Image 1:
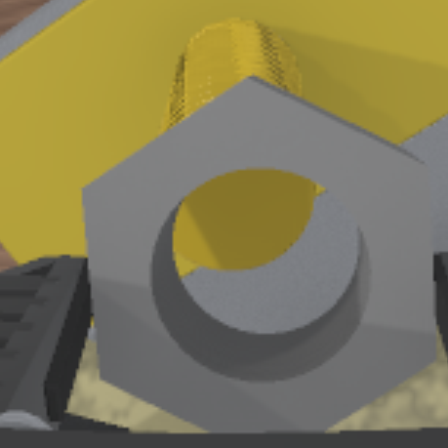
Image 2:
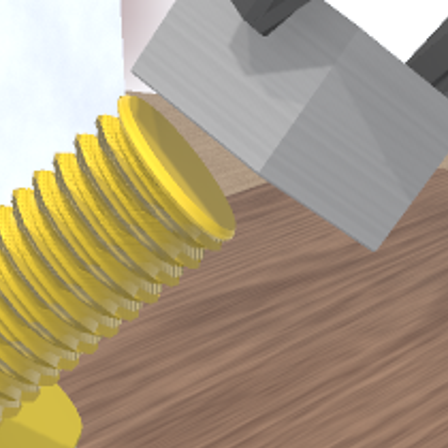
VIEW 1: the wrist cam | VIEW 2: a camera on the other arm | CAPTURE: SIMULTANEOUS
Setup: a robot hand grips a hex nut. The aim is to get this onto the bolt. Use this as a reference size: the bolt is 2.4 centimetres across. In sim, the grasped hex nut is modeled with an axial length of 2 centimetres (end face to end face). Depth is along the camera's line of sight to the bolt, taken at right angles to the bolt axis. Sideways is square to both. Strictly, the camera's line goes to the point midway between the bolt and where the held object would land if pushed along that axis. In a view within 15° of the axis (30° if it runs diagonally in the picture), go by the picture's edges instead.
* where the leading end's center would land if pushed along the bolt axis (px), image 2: (210, 190)
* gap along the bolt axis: 7.4 mm
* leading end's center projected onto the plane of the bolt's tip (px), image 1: (265, 219)
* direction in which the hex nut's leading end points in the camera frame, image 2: [-0.58, 0.75, 0.31]
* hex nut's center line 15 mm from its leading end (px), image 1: (262, 267)
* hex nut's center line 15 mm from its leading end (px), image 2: (319, 57)
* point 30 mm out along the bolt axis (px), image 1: (222, 313)
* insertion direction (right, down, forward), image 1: [-0.01, -0.32, 0.95]
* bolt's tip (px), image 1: (229, 200)
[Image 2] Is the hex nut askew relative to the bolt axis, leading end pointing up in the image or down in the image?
down
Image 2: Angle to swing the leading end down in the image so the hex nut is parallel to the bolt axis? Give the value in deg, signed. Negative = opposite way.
-16
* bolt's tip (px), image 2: (183, 163)
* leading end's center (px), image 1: (265, 243)
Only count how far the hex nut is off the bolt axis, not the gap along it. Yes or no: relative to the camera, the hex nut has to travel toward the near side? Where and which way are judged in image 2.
Yes
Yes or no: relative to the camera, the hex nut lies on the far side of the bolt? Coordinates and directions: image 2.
Yes
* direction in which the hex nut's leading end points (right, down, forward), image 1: [0.03, -0.04, 1.00]
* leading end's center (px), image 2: (252, 154)
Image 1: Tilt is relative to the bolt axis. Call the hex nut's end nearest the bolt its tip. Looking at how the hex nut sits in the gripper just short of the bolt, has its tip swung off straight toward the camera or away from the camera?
Its tip has swung 16° away from the camera.
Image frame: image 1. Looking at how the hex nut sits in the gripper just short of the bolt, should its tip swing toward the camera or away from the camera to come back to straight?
Its tip should swing 16° toward the camera.
